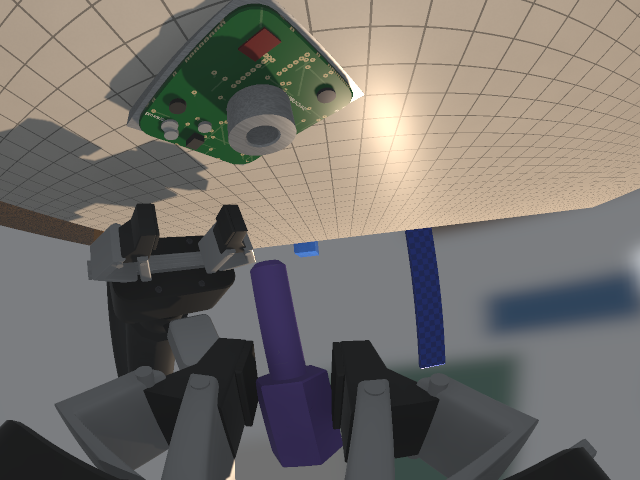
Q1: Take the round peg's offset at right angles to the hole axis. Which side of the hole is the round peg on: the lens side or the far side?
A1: the far side

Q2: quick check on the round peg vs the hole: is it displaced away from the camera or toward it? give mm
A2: away from the camera, 3.1 mm

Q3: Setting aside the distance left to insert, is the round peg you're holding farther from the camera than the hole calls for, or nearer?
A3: Farther

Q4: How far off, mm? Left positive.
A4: 4.9 mm

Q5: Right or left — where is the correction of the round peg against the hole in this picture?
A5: Right
